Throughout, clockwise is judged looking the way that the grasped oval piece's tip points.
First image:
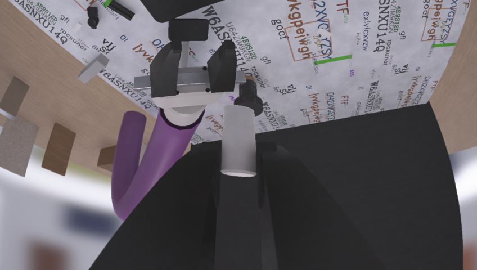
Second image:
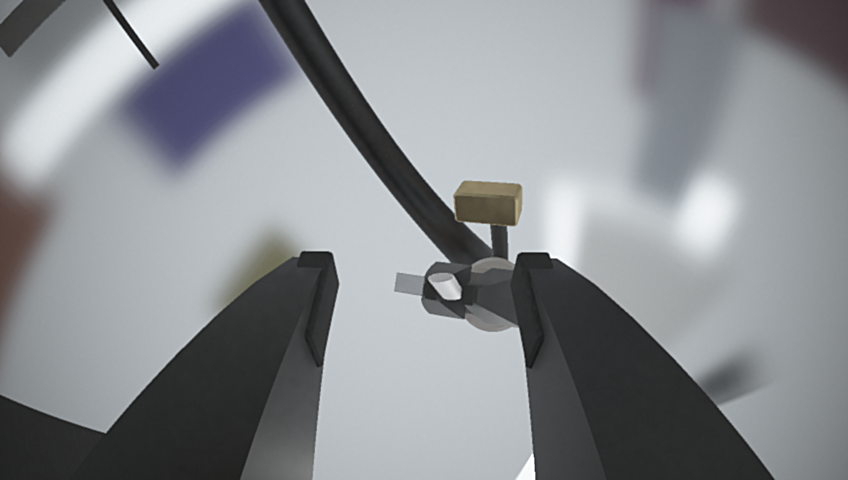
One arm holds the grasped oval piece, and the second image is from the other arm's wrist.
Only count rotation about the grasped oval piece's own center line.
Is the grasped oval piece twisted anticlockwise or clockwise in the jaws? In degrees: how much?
clockwise, 13 deg
